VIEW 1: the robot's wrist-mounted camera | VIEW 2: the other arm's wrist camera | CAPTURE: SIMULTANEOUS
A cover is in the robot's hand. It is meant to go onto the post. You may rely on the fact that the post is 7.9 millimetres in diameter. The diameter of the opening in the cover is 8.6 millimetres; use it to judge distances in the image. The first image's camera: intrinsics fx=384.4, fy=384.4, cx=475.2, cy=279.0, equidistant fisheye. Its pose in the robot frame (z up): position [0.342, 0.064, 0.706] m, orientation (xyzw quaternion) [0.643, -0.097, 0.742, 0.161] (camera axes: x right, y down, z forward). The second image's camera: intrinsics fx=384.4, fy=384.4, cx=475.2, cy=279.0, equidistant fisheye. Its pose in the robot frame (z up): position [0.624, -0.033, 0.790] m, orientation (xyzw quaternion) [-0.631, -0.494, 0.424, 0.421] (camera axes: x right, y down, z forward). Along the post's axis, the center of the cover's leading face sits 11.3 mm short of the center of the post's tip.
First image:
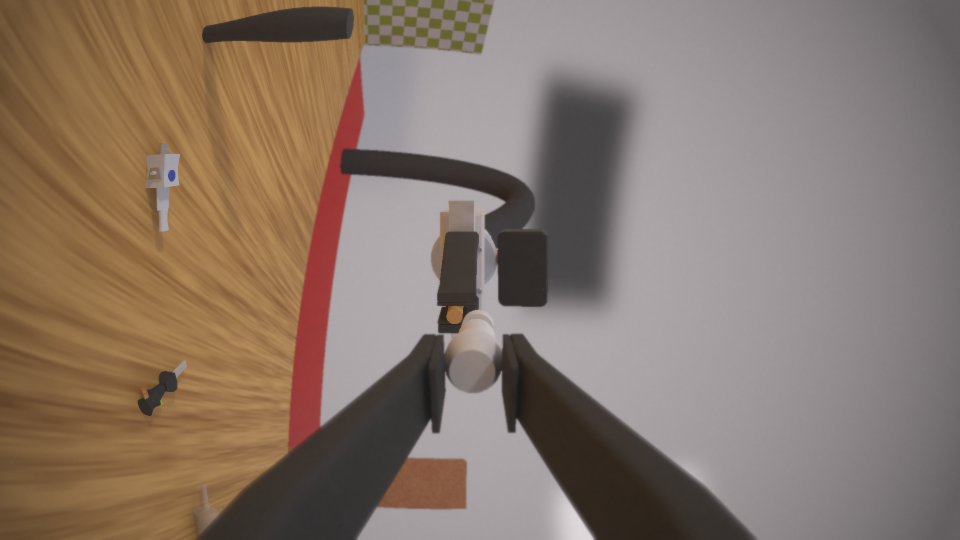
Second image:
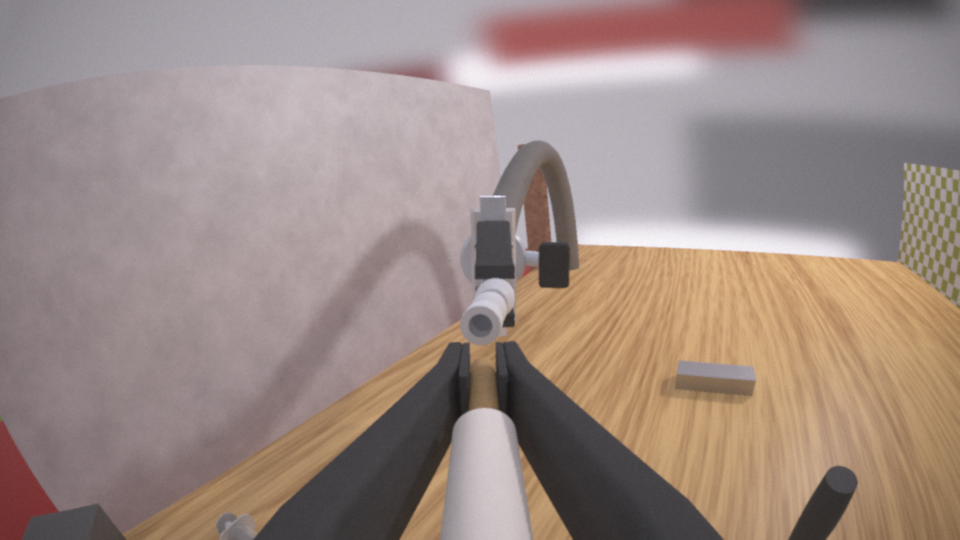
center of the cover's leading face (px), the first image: [477, 325]
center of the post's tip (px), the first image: [454, 316]
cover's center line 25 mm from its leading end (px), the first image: [476, 337]
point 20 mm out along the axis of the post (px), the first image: [452, 330]
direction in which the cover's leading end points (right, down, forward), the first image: [0.03, -0.08, 1.00]
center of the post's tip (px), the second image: [482, 368]
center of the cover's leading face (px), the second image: [480, 325]
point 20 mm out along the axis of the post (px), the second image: [482, 348]
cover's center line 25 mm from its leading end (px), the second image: [488, 311]
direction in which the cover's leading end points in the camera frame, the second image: [-0.14, 0.13, -0.98]
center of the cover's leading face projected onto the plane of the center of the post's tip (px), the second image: [480, 335]
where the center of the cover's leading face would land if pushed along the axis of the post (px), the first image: [477, 317]

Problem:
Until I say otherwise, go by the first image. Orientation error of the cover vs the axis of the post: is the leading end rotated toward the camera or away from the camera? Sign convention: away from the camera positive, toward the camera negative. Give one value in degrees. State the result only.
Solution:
7.5

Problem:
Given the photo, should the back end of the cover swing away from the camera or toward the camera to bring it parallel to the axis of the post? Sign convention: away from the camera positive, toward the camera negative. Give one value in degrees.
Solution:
7.5

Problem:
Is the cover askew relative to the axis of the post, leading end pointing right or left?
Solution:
right

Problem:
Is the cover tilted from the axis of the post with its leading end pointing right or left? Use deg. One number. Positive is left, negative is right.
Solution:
-2.6

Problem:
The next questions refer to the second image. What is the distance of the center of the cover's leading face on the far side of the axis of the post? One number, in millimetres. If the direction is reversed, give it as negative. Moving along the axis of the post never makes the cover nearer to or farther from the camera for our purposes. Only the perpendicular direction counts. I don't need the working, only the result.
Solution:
-11.5

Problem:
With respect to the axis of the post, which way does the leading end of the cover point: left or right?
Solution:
left
